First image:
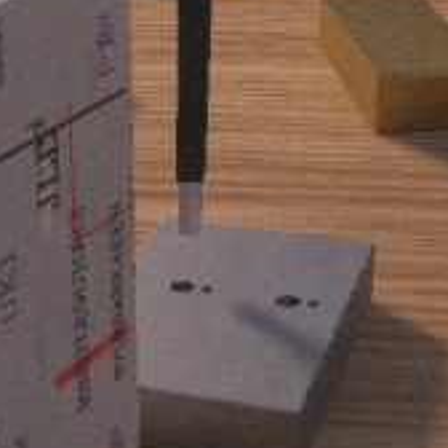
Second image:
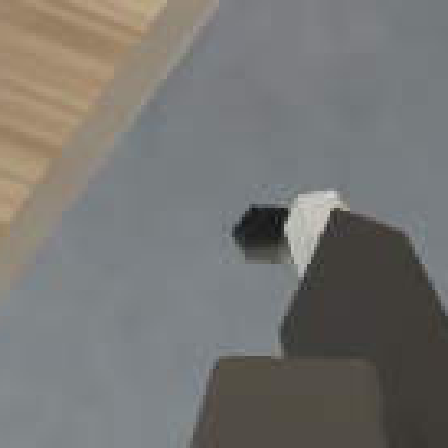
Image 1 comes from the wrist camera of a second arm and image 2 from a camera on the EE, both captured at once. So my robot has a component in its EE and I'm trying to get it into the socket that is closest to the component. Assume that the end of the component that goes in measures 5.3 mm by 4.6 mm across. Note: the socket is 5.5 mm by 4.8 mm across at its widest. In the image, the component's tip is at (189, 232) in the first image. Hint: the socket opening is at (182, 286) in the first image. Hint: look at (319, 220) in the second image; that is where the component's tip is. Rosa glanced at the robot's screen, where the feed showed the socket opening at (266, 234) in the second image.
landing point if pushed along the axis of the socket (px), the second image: (310, 171)
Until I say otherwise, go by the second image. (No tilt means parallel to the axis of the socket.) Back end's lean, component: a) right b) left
a
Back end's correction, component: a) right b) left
b
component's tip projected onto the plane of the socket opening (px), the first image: (189, 273)
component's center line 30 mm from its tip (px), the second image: (379, 387)
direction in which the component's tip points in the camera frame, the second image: [-0.08, -0.31, 0.95]
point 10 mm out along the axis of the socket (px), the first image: (182, 241)
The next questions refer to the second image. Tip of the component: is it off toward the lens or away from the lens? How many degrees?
Away from the lens, 4°
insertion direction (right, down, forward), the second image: [-0.03, -0.38, 0.92]
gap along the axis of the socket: 9 mm
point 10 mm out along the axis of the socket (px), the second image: (273, 290)
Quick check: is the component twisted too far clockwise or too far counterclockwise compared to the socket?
counterclockwise
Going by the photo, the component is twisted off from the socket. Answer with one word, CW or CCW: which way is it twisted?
CCW
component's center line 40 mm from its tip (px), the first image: (194, 38)
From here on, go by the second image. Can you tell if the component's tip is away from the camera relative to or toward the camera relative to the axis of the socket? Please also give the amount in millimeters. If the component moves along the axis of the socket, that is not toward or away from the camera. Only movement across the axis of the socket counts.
toward, 5 mm
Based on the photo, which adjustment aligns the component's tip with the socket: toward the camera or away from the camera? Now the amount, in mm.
away, 5 mm
